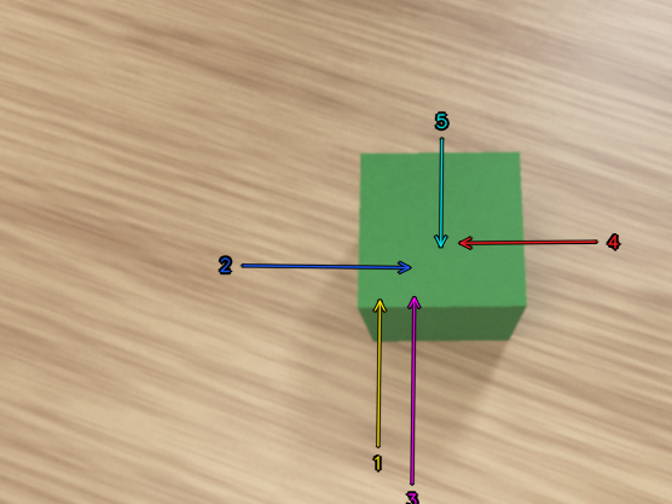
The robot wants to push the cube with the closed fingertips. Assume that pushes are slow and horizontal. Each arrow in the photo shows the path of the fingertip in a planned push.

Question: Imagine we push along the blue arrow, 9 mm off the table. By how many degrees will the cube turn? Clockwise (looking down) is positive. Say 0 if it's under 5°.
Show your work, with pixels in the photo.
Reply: The push goes from [242, 265] to [409, 267].
In the photo, it goes mostly right.
The center of mass is at [440, 254]. Projected to the push's height, it's at [440, 266].
The push's line passes through the center of mass.
Pushing right, through the center of mass, slides it with almost no turn.
Answer: 0
